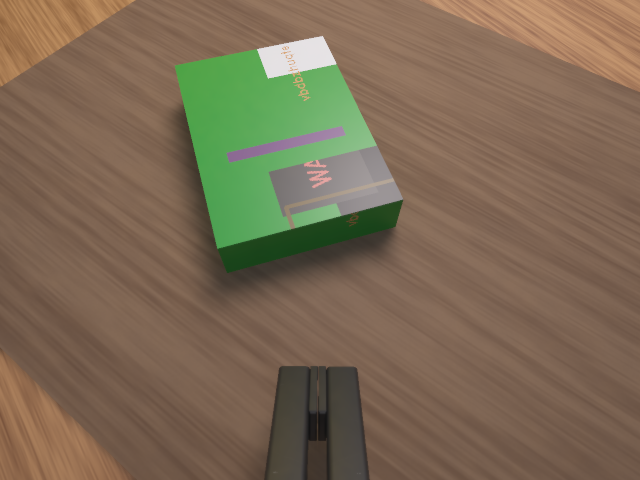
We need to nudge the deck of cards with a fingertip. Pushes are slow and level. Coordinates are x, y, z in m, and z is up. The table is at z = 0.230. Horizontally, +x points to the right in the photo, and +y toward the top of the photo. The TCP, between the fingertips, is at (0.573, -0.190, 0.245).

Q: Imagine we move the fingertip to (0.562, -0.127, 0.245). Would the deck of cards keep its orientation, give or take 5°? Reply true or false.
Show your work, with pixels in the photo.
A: The push goes from (318, 379) to (288, 204).
In the photo, it goes mostly up.
The center of mass is at (279, 142). Projected to the push's height, it's at (278, 133).
The push's line passes through the center of mass.
Pushing up, through the center of mass, slides it with almost no turn.
Answer: true

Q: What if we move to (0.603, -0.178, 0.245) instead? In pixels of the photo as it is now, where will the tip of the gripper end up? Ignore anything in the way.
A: (415, 340)

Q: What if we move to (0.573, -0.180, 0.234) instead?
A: (318, 356)

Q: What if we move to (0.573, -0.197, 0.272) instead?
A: (318, 385)
